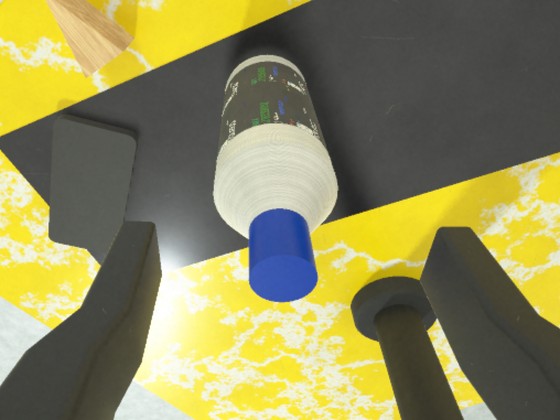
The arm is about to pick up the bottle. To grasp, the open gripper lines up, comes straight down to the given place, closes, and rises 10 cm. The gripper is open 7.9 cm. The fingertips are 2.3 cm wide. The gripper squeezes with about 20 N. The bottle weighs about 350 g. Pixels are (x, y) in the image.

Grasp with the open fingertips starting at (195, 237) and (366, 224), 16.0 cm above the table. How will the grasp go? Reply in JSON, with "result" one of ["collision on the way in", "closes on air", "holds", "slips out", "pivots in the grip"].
{"result": "holds"}
